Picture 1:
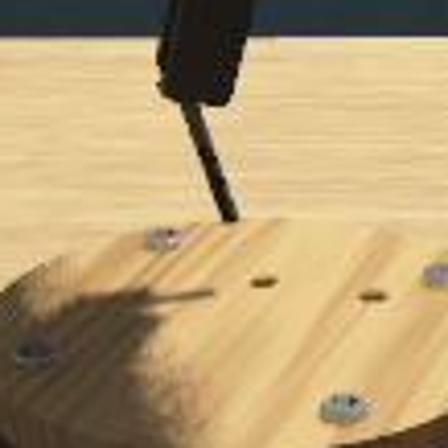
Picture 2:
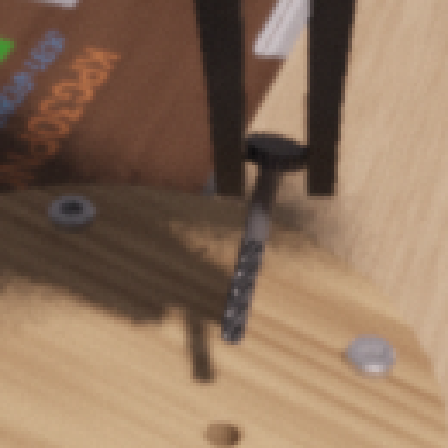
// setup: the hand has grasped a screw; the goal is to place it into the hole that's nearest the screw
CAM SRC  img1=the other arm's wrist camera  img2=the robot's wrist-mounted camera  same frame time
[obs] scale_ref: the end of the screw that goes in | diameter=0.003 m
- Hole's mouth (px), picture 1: (262,280)
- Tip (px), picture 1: (231,221)
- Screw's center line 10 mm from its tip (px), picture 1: (210,162)
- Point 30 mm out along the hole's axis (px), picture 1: (257,99)
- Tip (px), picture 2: (230,338)
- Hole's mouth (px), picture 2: (222,431)
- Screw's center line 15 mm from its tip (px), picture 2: (258,221)
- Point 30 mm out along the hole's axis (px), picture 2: (245,233)
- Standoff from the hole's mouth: 10.6 mm
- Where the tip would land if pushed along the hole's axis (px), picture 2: (223,403)
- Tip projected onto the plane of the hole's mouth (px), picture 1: (233,283)
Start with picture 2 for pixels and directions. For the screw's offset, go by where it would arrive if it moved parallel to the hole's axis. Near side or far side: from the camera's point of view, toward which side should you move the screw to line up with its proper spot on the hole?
Near side
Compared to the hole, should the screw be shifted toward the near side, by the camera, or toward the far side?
Toward the near side, 4.5 mm.
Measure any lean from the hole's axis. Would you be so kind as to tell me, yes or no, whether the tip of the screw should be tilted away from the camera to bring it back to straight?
Yes
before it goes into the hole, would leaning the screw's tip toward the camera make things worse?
yes
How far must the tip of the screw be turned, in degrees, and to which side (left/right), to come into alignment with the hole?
6 degrees, right
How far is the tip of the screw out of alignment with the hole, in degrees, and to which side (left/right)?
6 degrees, left
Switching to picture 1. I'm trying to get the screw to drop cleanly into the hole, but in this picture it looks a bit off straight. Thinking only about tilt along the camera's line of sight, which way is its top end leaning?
Away from the camera
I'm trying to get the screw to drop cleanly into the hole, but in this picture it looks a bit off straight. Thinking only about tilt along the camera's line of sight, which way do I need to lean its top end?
Toward the camera
